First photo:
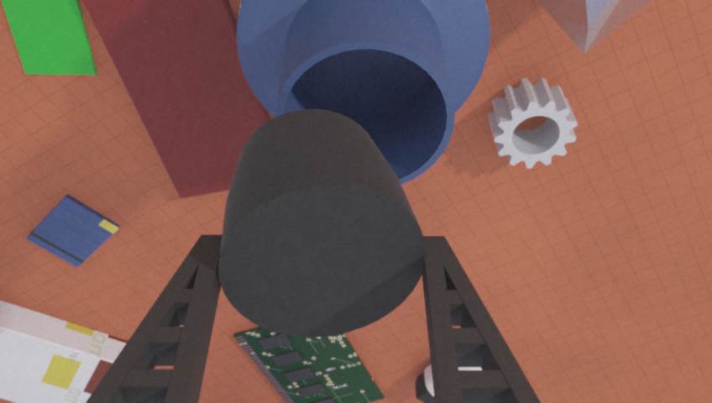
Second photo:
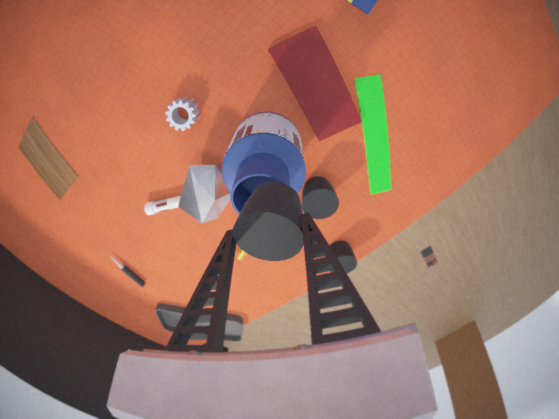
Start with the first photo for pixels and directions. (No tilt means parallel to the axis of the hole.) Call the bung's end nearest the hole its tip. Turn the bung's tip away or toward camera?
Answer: toward
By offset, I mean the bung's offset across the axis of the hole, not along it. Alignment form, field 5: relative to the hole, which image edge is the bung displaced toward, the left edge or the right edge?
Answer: Left edge
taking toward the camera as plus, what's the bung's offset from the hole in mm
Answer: -4.0 mm
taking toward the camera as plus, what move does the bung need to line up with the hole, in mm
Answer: +4.0 mm
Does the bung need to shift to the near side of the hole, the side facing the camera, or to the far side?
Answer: near
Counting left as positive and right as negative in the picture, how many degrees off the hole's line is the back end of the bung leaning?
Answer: -8.0°
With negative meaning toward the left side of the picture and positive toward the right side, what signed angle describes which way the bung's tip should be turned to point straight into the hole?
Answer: +8.0°
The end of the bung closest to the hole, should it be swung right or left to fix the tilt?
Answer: It should be swung right.
